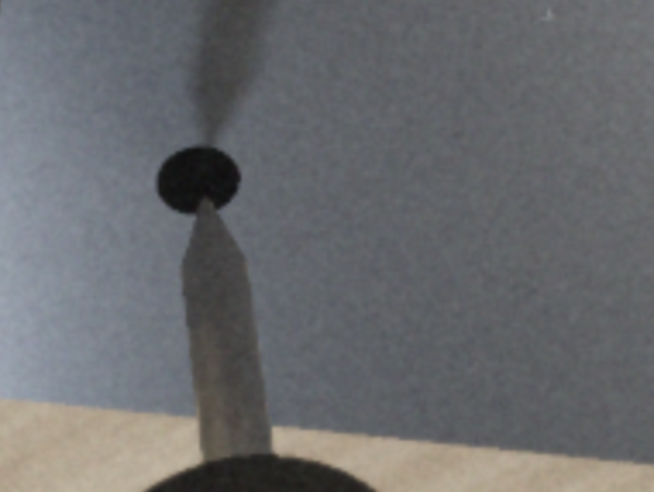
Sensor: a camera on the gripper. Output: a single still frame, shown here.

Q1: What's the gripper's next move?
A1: It's lined up and straight, so push it straight in.
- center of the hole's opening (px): (198, 181)
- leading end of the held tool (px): (205, 201)
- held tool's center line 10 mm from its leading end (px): (232, 411)
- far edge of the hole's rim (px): (204, 214)
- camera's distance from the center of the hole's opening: 10.0 cm
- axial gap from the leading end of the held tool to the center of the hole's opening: 1 mm
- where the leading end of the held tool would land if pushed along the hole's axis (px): (201, 176)
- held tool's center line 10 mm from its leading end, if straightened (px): (240, 403)
